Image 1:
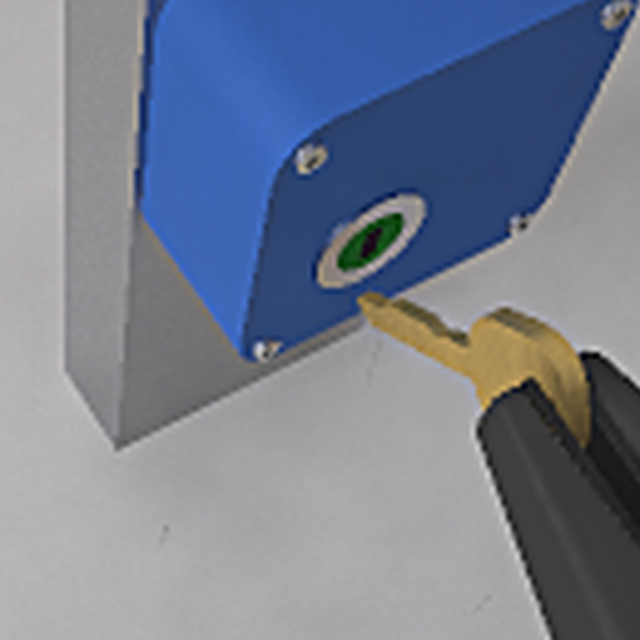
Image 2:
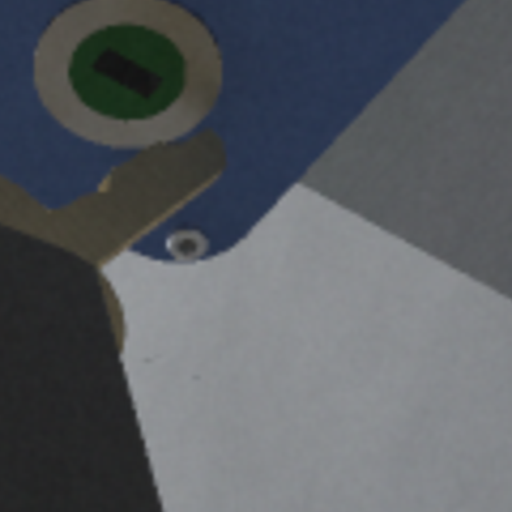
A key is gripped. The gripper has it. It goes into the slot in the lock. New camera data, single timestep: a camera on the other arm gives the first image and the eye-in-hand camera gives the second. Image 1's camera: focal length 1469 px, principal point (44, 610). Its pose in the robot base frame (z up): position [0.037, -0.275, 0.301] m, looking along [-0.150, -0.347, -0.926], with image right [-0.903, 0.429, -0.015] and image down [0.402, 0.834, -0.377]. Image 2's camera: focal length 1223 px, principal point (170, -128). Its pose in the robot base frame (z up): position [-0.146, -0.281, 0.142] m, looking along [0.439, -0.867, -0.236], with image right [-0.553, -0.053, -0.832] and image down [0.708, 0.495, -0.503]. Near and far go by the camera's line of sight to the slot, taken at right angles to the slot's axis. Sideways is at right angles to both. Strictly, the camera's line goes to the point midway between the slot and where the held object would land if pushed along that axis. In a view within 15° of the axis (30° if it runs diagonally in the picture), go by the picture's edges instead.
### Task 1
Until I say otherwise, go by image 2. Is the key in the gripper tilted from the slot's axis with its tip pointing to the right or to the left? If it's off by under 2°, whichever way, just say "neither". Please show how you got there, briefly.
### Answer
Tip at (209, 143)
30 mm back along its center line: (60, 245)
If it were straight, that would be at (212, 368)
The difference has a component of 155.9 px to the left
At about 11.55 px/mm, that's 155.9 / 11.55 = 13.5 mm
Its back end leans asin(13.5 / 30) = 27° that way, so its tip points to the right
=> Right
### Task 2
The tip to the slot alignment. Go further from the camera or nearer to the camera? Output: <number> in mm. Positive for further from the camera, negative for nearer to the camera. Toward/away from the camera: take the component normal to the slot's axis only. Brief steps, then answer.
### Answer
Image 2: tip at (209, 143), slot at (127, 73)
Image 1: tip at (365, 299), slot at (370, 243)
Let g be the gap along the axis, d the offset away from image 2's camera, and s the offset to the right in image 2
s ≈ 9.1 mm
In image 2 it looks 6.7 mm out along the axis: 0.59 g + 0.8 d - 0.05 s = 6.7
In image 1 it looks 6.8 mm out along the axis: 0.91 g + 0.02 d + 0.41 s = 6.8
Solving: g = 3.2 mm, d = 6.6 mm
=> -6.6
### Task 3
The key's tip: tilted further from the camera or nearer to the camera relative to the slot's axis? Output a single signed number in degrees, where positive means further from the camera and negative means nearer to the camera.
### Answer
19
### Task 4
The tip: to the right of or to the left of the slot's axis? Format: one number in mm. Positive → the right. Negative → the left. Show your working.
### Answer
Tip at (209, 143), slot at (127, 73)
Gap along the axis ≈ 3.2 mm
Pushed straight in, it lands at (209, 124)
Its miss has a component of 83.5 px to the right
Scale that way ≈ 9.13 px/mm
Offset = 83.5 / 9.13 = 9.1 mm
=> 9.1
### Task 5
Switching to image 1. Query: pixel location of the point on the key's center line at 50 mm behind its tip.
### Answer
(570, 407)
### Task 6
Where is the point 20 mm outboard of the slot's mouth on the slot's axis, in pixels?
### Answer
(441, 335)
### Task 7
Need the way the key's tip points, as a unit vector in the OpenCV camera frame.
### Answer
[-0.41, -0.47, 0.78]
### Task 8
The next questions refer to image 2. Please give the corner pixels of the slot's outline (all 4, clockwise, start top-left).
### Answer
(106, 46), (164, 78), (148, 99), (90, 67)
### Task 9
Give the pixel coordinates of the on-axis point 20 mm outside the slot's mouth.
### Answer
(116, 200)
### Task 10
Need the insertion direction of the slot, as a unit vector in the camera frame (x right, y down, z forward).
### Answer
[0.02, -0.45, 0.89]
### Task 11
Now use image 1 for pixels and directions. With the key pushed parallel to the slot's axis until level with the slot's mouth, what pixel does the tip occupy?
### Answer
(354, 285)
